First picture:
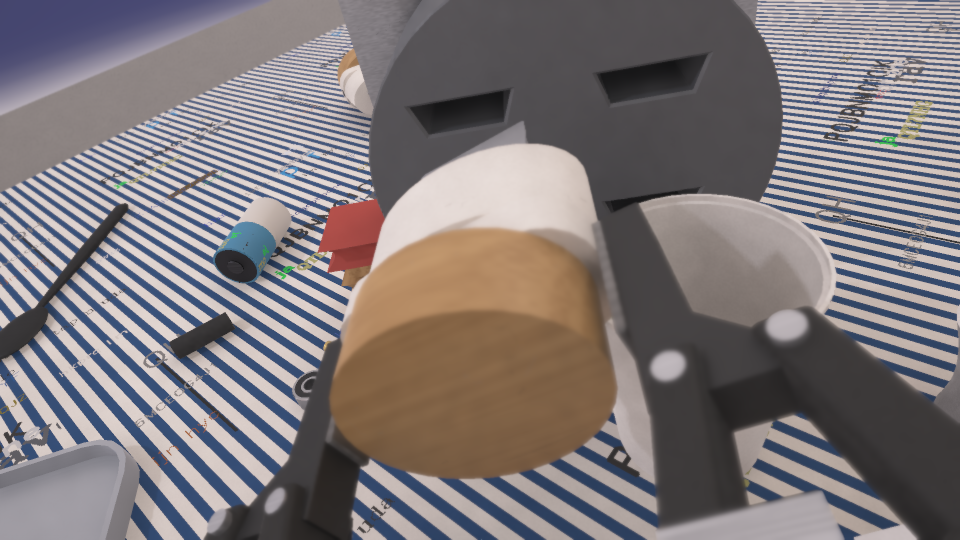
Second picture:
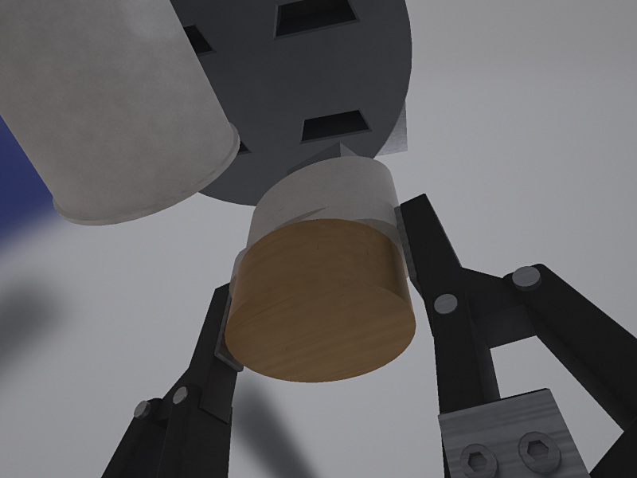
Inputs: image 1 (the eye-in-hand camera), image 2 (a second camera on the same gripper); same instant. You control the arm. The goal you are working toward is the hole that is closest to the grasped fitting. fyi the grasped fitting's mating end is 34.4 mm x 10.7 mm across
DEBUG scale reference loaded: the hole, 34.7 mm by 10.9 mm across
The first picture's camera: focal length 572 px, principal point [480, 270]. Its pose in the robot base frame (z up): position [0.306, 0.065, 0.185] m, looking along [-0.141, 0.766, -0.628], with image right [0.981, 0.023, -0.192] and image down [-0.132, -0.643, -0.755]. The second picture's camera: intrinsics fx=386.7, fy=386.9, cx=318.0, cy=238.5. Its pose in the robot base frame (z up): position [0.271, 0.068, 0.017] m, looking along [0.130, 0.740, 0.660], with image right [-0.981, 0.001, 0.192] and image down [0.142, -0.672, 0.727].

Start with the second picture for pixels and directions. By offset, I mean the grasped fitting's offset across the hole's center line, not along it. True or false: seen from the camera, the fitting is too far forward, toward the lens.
False

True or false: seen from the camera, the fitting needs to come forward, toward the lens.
True

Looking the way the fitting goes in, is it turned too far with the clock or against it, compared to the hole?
Against it
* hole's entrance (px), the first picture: [462, 115]
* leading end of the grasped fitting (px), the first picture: [480, 162]
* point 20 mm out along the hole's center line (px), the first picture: [459, 142]
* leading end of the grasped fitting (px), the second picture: [319, 165]
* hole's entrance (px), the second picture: [333, 126]
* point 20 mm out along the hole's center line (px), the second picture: [334, 146]
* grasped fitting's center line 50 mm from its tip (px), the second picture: [319, 244]
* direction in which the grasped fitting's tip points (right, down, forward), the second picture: [0.00, -0.67, 0.74]
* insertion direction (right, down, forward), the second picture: [0.00, -0.67, 0.74]
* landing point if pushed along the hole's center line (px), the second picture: [319, 128]
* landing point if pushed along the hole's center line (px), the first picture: [483, 111]
